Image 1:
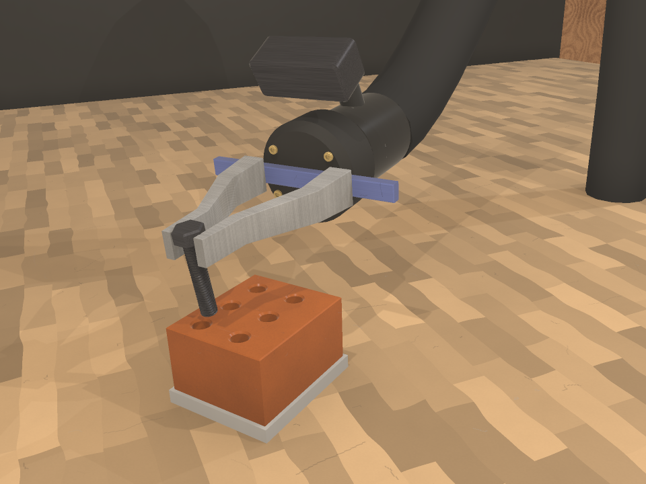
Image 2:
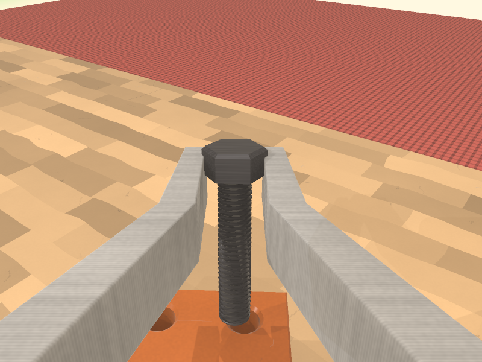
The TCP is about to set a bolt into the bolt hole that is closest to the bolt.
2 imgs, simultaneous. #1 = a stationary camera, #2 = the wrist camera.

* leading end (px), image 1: [209, 312]
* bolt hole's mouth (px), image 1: [201, 323]
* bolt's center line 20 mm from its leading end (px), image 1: [199, 275]
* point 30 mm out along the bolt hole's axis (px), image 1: [193, 263]
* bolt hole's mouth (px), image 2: [244, 318]
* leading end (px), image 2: [234, 316]
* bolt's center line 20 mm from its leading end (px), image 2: [234, 246]
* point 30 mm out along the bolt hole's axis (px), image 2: [244, 227]
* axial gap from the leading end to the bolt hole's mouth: 4.9 mm
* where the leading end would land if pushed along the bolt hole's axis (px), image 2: [234, 329]
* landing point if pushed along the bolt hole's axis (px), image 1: [210, 321]
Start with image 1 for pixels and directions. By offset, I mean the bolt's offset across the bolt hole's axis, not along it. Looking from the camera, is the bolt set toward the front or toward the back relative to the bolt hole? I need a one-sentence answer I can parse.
It is set toward the back.
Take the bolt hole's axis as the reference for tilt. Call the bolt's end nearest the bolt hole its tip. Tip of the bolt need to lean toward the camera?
Yes
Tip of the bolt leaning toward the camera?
No
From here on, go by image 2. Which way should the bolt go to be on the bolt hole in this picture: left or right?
right
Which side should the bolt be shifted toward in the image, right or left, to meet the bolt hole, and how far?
Right, 2.5 mm
